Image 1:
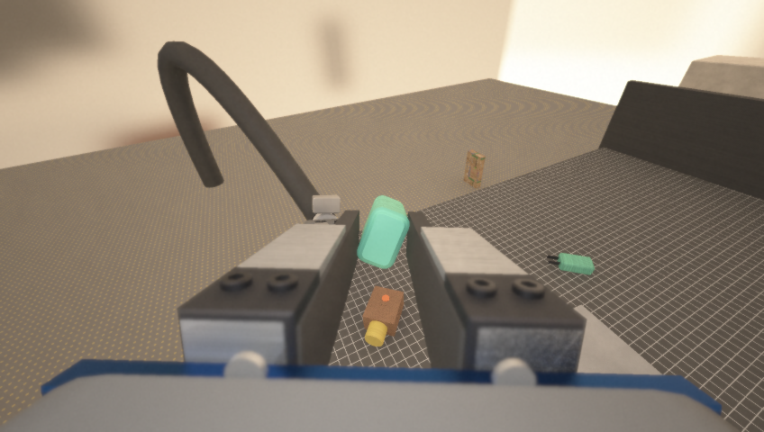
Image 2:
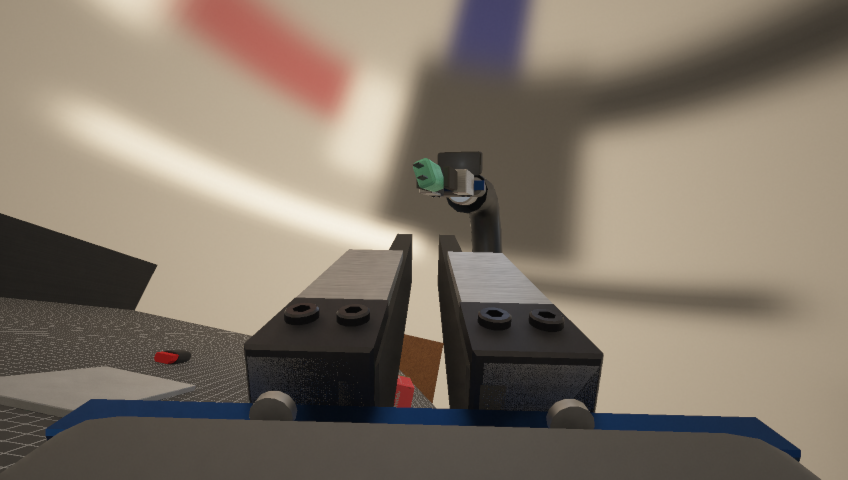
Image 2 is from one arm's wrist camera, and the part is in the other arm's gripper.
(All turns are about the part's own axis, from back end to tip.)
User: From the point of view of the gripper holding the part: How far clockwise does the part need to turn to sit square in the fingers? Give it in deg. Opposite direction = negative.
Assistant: -20

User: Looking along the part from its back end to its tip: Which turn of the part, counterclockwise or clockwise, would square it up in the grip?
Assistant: Counterclockwise

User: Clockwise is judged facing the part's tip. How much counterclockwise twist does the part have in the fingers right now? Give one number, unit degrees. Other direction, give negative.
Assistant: 20

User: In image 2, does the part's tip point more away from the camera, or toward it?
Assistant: Toward

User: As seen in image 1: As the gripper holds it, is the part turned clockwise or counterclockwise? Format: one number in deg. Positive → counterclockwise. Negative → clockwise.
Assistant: -20
